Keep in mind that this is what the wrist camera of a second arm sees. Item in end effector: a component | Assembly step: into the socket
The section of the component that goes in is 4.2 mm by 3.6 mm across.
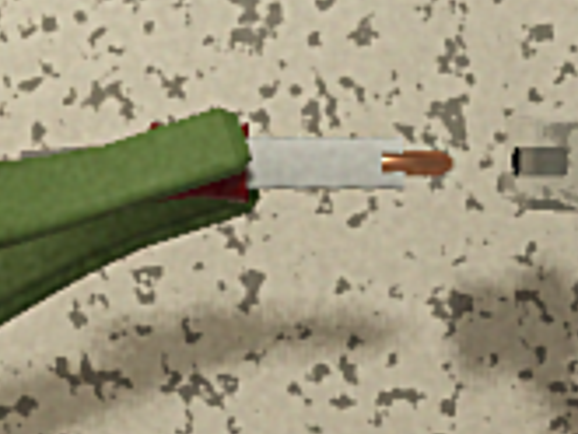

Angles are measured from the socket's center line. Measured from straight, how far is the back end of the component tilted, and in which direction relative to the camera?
6.4°, away from the camera
